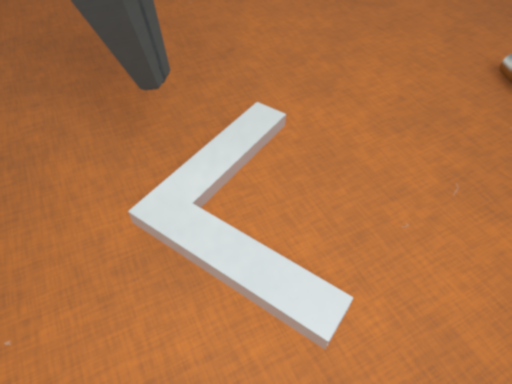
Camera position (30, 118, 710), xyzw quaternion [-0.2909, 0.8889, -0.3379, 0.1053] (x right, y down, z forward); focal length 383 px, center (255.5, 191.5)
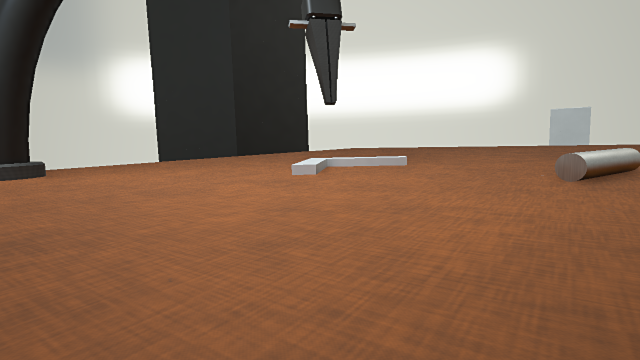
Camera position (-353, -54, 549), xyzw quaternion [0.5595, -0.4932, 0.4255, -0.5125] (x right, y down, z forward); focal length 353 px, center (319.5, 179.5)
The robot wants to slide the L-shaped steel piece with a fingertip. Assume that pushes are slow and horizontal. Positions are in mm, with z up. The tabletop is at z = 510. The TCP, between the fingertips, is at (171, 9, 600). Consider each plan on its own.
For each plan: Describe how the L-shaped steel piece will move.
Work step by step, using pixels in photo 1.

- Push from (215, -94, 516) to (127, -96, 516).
Center of mass: (230, 203)
Path: (225, 97) to (314, 135)
Looking along the push, its line passes 92 mm left of the center of mass.
Pushing on the left turns it clockwise.
Answer: It slides, and turns clockwise by about 30° (seen from above).

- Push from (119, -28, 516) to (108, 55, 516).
Center of mass: (230, 203)
Path: (274, 192) to (206, 293)
Looking along the push, its line passes 21 mm left of the center of mass.
Pushing on the left turns it clockwise.
Answer: It slides, and turns clockwise by about 15° (seen from above).

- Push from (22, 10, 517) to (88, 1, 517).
Center of mass: (230, 203)
Path: (387, 318) to (289, 244)
Looking along the push, its line passes 2 mm right of the center of mass.
That leaves almost no lever to turn it.
Answer: It slides along with almost no turn.

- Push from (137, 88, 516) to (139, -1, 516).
Center of mass: (230, 203)
Path: (122, 311) to (226, 204)
Looking along the push, its line passes 1 mm left of the center of mass.
That leaves almost no lever to turn it.
Answer: It slides along with almost no turn.

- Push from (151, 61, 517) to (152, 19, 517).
Center of mass: (230, 203)
Path: (143, 261) to (190, 214)
Looking along the push, its line passes 14 mm left of the center of mass.
Pushing on the left turns it clockwise.
Answer: It slides, and turns clockwise by about 10° (seen from above).

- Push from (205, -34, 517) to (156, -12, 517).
Center of mass: (230, 203)
Path: (185, 138) to (217, 182)
Looking along the push, its line passes 1 mm left of the center of mass.
That leaves almost no lever to turn it.
Answer: It slides along with almost no turn.
